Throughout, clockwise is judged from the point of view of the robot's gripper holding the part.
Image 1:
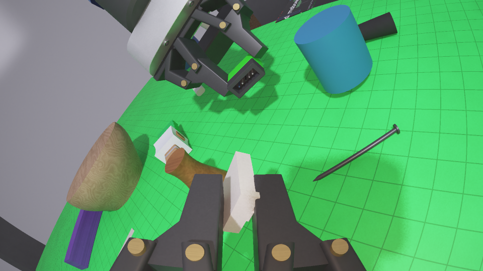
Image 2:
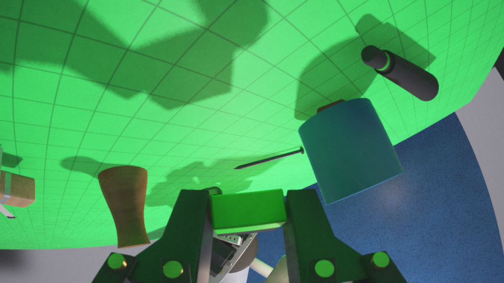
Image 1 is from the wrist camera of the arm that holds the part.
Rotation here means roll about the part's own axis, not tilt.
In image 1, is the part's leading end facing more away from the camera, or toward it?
away

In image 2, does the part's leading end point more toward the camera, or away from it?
toward

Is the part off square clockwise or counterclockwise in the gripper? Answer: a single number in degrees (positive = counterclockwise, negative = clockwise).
-19

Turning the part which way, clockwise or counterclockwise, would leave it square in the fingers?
counterclockwise
